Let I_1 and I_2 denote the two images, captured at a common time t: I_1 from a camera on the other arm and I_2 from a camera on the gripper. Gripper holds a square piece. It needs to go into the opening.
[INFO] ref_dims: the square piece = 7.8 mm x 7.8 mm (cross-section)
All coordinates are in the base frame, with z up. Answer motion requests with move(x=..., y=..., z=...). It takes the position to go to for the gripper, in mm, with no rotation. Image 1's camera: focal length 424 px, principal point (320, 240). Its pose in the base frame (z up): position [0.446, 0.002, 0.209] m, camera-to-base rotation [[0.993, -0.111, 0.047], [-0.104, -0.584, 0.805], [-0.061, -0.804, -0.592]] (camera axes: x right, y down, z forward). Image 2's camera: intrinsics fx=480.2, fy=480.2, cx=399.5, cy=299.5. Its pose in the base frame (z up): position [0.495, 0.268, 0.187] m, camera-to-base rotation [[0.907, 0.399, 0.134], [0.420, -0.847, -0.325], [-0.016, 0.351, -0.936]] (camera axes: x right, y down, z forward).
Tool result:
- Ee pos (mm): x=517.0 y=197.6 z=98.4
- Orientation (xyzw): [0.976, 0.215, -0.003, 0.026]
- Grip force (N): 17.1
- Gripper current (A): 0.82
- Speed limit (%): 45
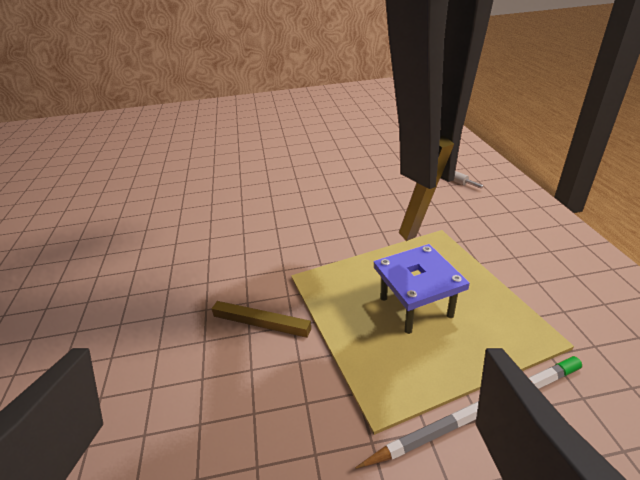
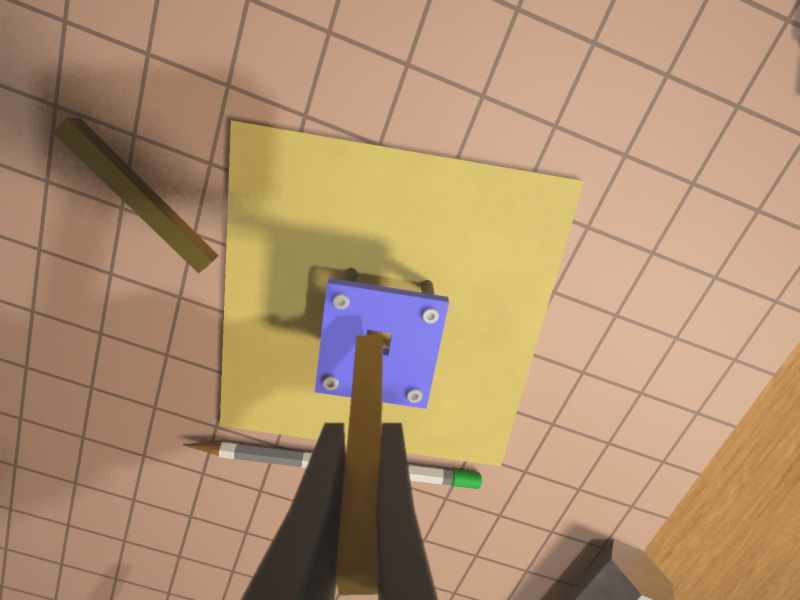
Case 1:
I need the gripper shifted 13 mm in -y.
move(x=517.0, y=184.6, z=98.4)

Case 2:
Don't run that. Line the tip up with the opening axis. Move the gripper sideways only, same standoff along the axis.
move(x=521.9, y=189.3, z=98.4)
